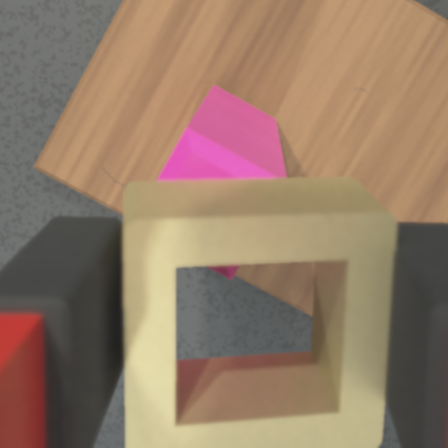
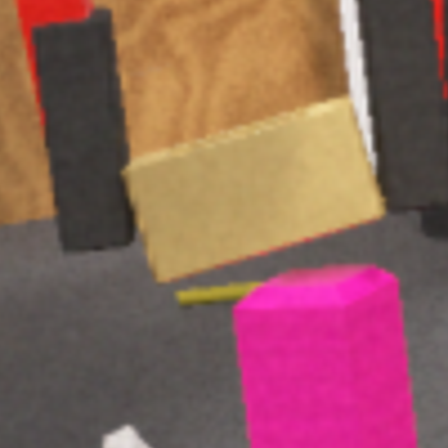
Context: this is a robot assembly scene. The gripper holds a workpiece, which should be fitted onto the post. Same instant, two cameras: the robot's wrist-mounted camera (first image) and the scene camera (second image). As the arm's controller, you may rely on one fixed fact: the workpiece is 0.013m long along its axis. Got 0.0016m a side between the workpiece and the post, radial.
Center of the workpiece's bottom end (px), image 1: (242, 288)
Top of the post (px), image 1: (208, 208)
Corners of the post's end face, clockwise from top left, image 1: (191, 152), (265, 193), (224, 263), (150, 224)
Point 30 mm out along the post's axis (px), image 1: (185, 297)
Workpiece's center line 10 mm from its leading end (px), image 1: (256, 328)
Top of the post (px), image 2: (314, 276)
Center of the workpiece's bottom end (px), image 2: (272, 240)
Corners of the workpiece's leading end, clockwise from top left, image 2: (165, 263), (378, 199), (387, 216), (155, 286)
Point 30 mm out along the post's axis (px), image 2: (281, 16)
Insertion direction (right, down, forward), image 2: [0.11, 0.98, 0.13]
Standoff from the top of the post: 3.3 mm
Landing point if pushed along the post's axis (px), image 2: (275, 268)
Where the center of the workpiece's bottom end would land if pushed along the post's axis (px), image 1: (242, 279)
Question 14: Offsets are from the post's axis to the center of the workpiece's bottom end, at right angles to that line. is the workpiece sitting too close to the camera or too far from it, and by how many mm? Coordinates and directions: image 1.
too far from the camera, 8.2 mm
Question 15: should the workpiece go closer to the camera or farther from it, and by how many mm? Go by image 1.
closer to the camera, 8.2 mm
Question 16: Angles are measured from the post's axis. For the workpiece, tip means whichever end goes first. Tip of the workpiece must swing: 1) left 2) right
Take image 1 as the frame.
2
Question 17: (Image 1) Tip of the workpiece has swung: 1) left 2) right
1
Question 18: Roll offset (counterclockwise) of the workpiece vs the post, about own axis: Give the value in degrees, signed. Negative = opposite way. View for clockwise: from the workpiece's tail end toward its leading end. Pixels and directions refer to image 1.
28
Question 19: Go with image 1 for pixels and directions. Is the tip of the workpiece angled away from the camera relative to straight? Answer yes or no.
no
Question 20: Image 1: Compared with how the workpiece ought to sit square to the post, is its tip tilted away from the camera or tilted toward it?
Toward it
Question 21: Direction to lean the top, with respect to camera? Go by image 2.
Toward the camera.
